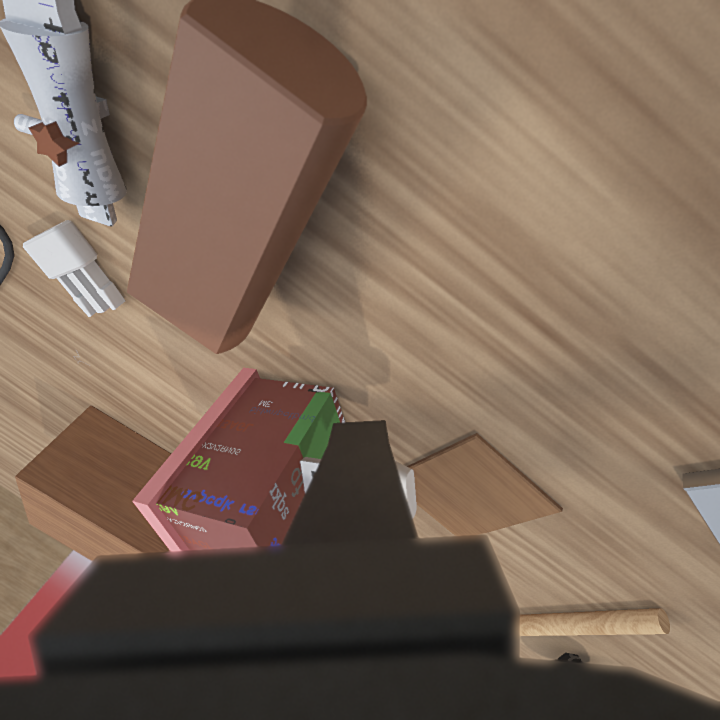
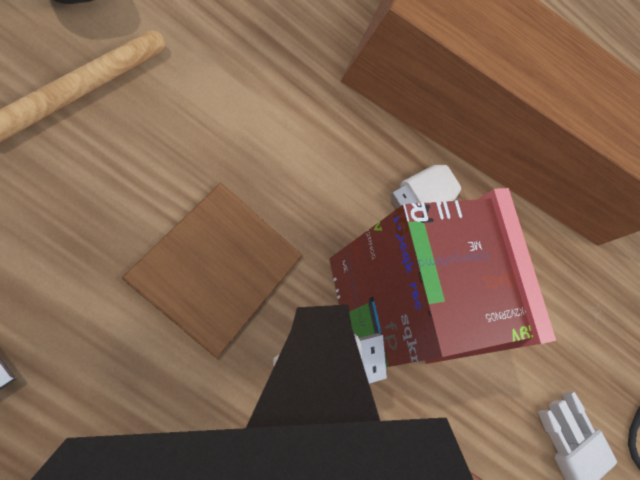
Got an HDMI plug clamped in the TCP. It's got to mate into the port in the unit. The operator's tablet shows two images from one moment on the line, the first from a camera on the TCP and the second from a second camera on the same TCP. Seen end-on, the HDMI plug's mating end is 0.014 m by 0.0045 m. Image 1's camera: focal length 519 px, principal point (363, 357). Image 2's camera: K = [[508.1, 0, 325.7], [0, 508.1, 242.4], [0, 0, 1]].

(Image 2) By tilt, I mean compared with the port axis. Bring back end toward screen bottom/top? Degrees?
Toward screen top, 3°
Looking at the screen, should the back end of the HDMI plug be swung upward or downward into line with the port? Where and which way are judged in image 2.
upward
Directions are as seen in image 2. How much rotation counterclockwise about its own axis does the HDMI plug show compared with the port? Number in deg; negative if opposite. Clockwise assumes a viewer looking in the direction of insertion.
-22
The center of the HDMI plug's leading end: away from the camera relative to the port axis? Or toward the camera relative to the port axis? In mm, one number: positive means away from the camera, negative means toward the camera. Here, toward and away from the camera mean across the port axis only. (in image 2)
-11
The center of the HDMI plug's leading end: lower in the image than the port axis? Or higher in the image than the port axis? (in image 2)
Lower
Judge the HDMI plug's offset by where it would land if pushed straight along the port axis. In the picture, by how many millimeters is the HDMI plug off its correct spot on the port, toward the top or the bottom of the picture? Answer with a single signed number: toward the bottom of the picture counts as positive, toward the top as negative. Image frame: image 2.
+12 mm
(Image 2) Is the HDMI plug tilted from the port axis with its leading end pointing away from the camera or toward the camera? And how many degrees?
0 deg
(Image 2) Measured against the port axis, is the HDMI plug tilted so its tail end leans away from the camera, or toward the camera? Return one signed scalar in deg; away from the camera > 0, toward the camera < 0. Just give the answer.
0
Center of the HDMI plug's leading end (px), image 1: (306, 477)
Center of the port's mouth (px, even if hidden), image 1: (314, 474)
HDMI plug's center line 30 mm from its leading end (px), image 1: (395, 492)
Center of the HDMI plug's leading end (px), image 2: (381, 354)
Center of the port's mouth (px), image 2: (374, 317)
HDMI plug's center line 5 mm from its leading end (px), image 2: (367, 358)
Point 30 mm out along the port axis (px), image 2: (293, 331)
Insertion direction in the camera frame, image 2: [0.91, -0.08, 0.42]
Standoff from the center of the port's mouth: 6 mm
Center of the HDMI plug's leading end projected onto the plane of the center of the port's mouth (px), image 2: (397, 351)
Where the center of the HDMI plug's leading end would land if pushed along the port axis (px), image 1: (289, 474)
